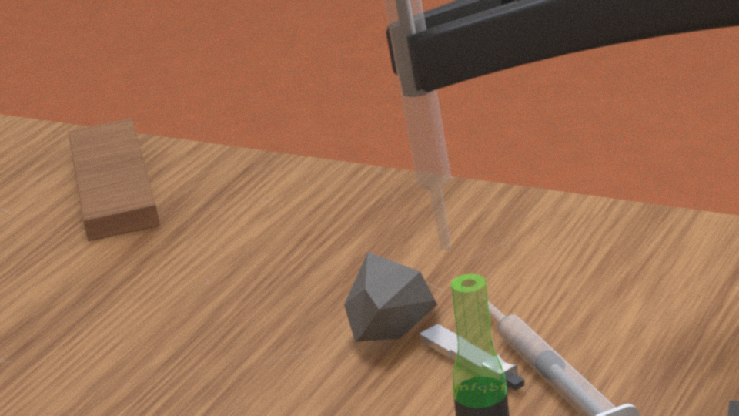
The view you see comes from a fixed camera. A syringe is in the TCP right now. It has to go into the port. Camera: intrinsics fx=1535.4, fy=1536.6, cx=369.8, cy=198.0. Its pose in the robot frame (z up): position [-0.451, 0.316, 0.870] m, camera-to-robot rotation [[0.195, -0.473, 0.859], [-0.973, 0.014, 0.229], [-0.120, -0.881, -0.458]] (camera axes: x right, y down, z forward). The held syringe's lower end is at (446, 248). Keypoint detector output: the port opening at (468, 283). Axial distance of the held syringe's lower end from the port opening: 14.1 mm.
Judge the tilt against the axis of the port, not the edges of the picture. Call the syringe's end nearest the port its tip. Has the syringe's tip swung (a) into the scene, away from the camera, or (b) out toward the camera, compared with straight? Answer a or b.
b
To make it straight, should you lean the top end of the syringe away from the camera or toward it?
toward
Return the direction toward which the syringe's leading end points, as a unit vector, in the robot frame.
[-0.04, -0.07, -1.00]
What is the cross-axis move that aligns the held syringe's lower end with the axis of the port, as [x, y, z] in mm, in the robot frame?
[3.3, -4.9, 0.0]
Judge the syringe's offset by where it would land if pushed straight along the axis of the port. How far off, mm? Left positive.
6 mm
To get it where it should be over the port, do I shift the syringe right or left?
right
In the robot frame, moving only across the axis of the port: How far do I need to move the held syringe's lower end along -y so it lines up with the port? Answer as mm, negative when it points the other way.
5
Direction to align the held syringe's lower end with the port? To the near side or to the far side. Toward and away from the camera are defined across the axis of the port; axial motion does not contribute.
Far side
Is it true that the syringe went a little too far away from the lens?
No
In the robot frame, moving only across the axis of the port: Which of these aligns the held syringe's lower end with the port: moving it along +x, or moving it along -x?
+x
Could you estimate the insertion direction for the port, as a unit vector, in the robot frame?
[0.00, 0.00, -1.00]
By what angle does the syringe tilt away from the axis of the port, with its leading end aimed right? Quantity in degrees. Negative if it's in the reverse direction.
3
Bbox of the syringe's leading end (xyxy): [440, 245, 451, 250]
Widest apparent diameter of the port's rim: 15 px
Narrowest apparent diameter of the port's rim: 8 px
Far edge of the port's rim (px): (468, 279)
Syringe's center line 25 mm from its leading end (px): (432, 171)
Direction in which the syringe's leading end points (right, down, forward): [0.17, 0.90, 0.41]
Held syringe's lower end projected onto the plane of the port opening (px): (450, 288)
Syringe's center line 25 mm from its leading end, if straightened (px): (437, 172)
